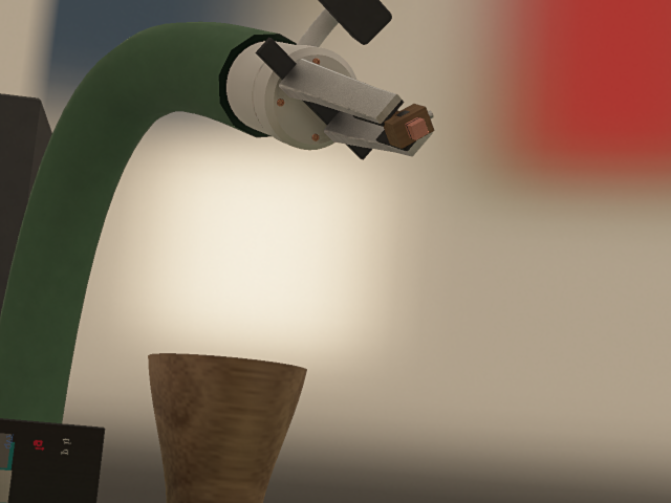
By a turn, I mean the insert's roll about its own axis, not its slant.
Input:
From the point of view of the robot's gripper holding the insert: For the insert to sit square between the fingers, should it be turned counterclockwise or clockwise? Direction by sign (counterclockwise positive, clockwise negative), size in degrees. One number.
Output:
-22
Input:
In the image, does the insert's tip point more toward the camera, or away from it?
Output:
Toward
